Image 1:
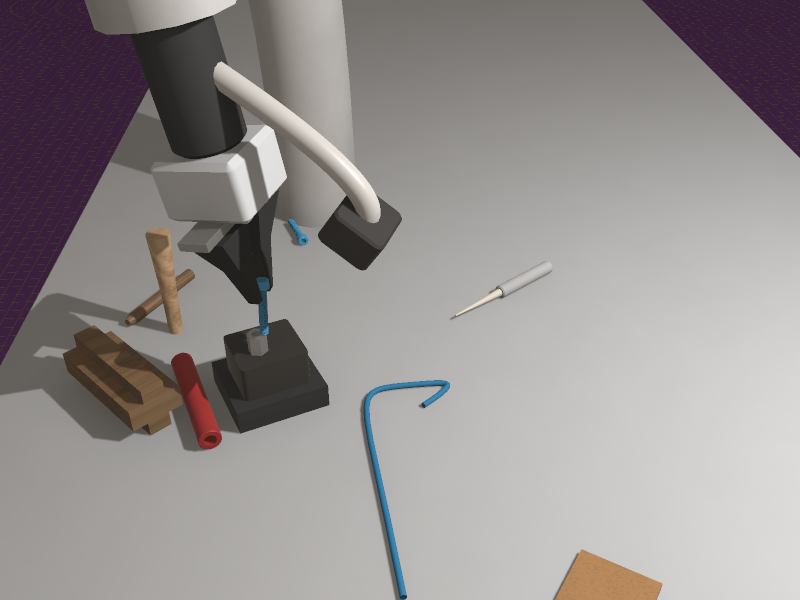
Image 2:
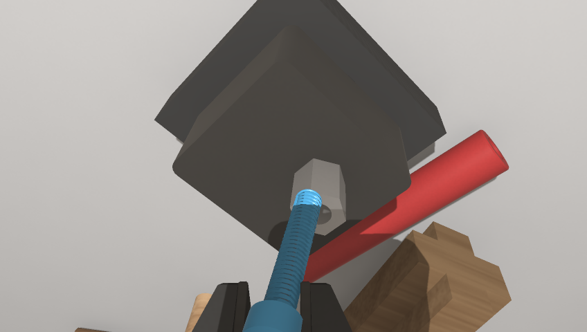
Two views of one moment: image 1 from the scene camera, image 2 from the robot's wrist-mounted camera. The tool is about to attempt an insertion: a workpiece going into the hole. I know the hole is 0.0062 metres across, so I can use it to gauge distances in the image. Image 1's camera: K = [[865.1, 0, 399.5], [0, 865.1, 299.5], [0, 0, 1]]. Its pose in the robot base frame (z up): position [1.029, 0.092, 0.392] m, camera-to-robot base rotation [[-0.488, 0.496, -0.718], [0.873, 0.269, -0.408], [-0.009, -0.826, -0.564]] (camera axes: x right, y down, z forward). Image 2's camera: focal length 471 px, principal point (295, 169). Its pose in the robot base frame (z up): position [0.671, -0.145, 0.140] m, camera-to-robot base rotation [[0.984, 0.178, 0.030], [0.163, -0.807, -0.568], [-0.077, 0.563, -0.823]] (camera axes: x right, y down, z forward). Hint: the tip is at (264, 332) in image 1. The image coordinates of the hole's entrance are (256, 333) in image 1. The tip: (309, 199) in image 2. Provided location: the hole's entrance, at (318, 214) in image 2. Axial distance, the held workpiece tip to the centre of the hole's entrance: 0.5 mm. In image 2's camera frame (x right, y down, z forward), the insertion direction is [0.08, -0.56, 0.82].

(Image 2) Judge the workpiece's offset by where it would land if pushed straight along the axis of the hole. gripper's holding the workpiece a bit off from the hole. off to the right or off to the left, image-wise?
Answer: to the left
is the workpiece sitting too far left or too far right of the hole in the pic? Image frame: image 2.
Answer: too far left
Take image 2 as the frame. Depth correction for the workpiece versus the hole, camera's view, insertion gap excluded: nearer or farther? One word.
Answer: farther
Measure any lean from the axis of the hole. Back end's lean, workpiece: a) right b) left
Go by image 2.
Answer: b
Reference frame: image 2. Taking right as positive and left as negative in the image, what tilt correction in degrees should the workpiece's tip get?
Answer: -7°
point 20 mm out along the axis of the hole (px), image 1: (253, 308)
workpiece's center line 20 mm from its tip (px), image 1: (262, 305)
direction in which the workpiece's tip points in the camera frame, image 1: [-0.03, 0.88, 0.47]
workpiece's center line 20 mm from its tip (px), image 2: (291, 263)
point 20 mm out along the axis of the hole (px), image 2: (314, 280)
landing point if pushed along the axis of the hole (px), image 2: (309, 197)
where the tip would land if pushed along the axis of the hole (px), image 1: (264, 333)
